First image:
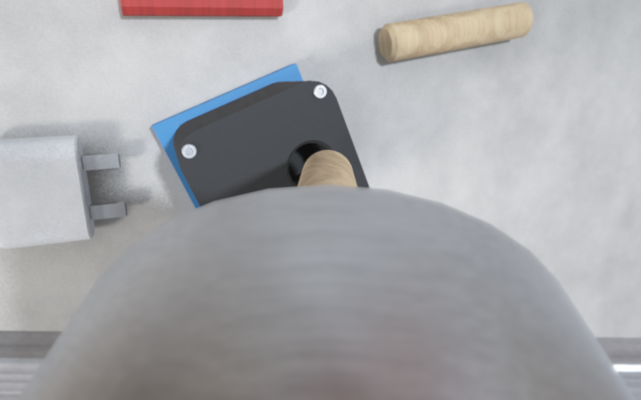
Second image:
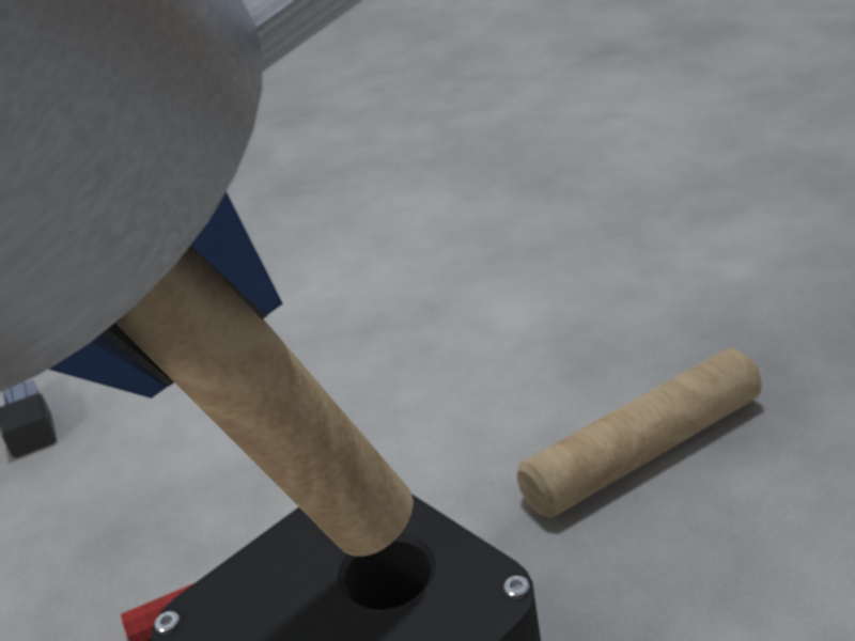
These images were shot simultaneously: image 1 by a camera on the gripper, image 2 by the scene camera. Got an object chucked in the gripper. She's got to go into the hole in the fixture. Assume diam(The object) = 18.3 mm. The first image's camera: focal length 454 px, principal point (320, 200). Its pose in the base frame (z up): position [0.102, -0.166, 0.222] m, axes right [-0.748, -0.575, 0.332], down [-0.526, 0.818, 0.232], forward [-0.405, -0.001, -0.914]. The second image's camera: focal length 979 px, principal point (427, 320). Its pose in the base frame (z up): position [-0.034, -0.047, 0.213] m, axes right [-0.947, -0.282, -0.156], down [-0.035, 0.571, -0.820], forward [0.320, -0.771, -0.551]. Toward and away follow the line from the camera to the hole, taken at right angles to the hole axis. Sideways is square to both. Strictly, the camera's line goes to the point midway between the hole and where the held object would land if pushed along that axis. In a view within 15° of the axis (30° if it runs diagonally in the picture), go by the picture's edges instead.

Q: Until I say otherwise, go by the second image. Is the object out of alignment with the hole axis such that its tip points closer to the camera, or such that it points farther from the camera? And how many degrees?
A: 3° farther
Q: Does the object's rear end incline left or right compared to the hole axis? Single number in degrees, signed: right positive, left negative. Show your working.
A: Tip at (378, 521)
50 mm back along its center line: (235, 367)
If it were straight, that would be at (326, 320)
The difference has a component of 99.5 px left
At about 5.78 px/mm, that's 99.5 / 5.78 = 17.2 mm
Its rear end leans asin(17.2 / 50) = 20° that way, so its tip points right
Final answer: -20
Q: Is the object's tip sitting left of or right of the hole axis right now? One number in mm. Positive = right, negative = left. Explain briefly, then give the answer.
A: Tip at (378, 521), hole at (386, 570)
Gap along the axis ≈ 14.5 mm
Pushed straight in, it lands at (390, 569)
Its miss has a component of 4.3 px right
Scale that way ≈ 4.74 px/mm
Offset = 4.3 / 4.74 = 0.9 mm
Final answer: +0.9
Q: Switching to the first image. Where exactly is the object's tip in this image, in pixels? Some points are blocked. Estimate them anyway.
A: (327, 174)
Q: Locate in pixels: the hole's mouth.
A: (312, 167)
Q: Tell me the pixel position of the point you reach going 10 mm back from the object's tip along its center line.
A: (327, 179)
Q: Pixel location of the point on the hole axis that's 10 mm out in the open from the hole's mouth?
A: (321, 171)
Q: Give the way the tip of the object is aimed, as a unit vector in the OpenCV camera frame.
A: [0.02, -0.25, 0.97]
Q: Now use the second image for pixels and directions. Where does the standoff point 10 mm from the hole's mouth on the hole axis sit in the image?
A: (377, 537)
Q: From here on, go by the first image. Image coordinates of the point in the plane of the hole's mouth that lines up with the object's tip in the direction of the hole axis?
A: (314, 167)
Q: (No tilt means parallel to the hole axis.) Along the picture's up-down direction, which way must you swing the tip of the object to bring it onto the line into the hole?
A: Downward
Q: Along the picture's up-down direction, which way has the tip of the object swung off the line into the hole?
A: Upward
